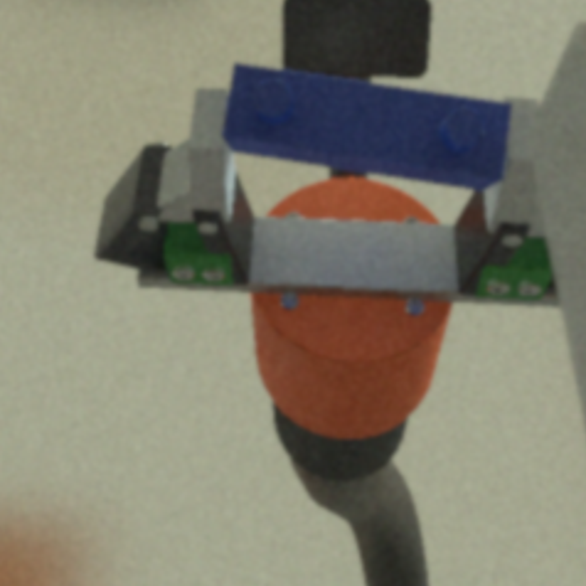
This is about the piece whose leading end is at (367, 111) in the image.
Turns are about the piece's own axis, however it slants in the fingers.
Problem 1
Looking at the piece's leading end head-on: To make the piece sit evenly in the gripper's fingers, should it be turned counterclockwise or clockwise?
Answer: counterclockwise
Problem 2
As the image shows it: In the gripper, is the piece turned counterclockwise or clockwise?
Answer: clockwise
